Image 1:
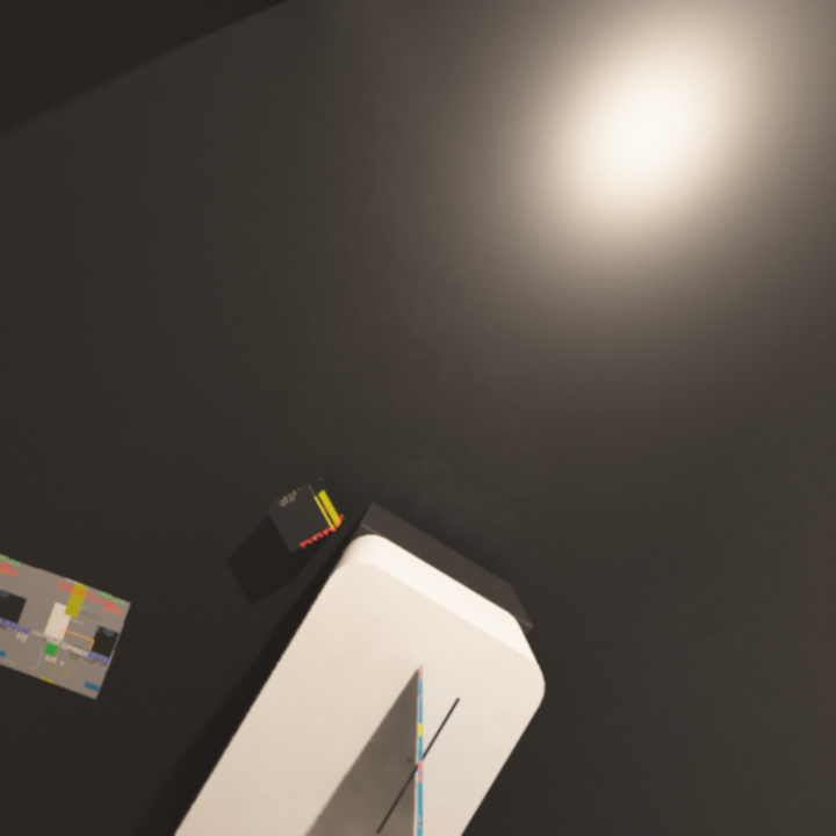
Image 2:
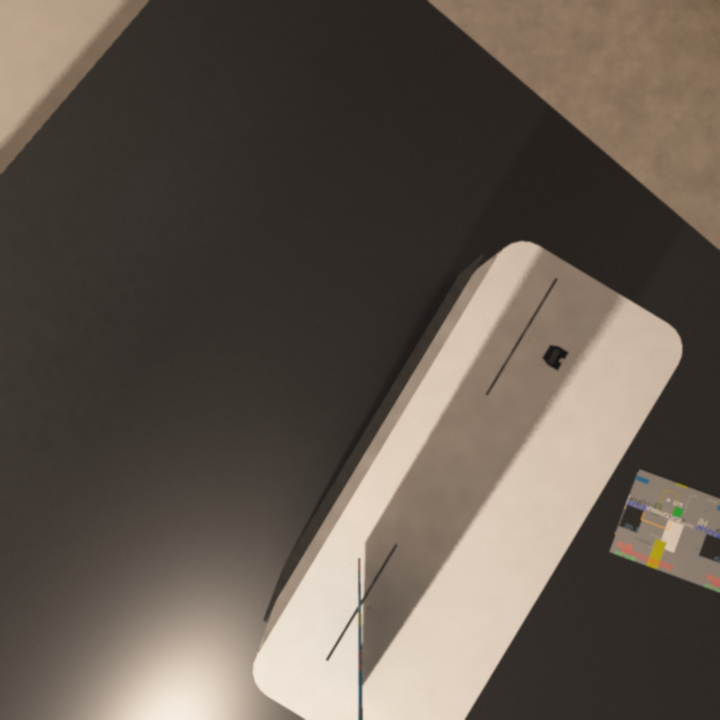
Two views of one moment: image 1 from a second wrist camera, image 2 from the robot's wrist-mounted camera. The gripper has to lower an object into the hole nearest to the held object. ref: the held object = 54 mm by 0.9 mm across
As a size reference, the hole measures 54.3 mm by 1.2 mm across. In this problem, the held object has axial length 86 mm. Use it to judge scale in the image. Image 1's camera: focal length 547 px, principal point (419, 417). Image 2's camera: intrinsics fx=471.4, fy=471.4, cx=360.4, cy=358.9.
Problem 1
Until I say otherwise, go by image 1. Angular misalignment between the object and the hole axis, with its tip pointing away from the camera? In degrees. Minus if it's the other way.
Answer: 2

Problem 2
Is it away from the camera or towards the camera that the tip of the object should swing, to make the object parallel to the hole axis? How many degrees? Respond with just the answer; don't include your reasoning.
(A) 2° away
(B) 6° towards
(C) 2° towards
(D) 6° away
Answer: C

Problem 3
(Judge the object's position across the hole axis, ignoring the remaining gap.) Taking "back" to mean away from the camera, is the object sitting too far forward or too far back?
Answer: too far forward

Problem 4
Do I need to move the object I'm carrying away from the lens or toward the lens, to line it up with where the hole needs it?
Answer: I need to move it away from the lens.

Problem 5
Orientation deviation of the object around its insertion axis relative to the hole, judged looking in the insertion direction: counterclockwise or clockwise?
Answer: counterclockwise

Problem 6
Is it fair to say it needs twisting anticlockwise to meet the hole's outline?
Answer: No
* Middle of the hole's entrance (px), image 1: (418, 765)
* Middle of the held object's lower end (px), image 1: (421, 746)
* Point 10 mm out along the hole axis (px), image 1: (418, 785)
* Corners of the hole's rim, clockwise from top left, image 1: (455, 699), (458, 701), (380, 831), (377, 829)
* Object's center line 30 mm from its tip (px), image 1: (420, 805)
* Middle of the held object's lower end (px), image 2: (359, 625)
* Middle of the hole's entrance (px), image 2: (361, 602)
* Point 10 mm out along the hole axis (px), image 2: (361, 616)
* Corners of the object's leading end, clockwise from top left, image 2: (358, 561), (360, 561), (360, 688), (358, 688)
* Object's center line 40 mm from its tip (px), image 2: (359, 702)
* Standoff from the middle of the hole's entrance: 2.0 mm
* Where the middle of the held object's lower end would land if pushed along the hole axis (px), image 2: (359, 622)
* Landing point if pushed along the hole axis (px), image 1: (421, 742)

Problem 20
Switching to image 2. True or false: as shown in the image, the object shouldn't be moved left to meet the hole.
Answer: True

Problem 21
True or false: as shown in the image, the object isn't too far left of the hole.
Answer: False

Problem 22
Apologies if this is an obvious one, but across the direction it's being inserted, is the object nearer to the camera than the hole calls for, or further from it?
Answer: further
